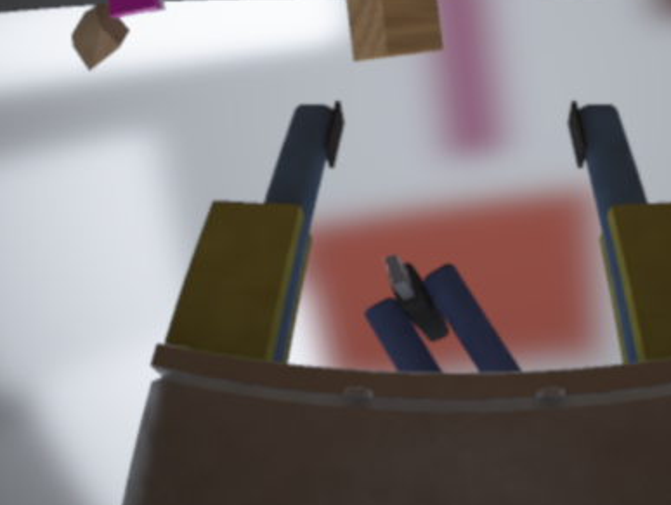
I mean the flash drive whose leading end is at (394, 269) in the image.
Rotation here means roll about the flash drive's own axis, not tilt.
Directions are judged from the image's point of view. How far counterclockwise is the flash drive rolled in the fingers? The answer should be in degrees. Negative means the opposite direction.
-9

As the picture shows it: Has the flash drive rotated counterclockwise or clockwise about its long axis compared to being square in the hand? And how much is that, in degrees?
clockwise, 9°

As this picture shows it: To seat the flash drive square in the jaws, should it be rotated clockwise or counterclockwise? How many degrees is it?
counterclockwise, 9°

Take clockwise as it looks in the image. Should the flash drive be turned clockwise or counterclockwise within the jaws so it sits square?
counterclockwise
